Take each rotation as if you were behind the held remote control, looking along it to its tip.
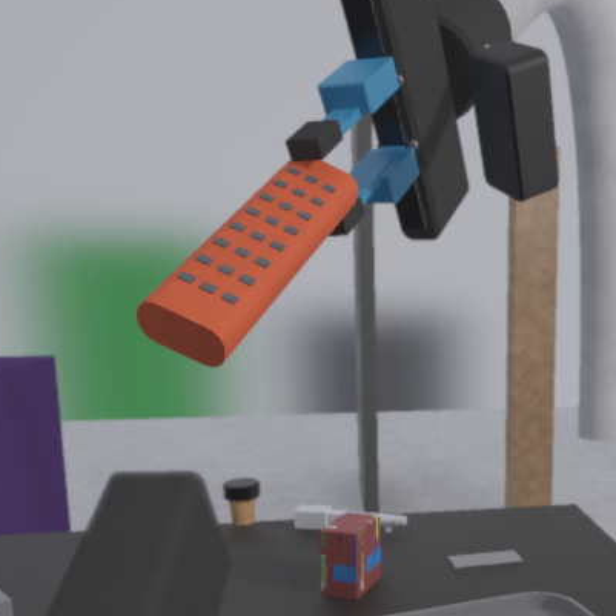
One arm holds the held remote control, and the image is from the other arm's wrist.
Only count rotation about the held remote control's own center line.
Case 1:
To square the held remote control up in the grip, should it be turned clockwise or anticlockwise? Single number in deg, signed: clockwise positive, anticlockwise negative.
30
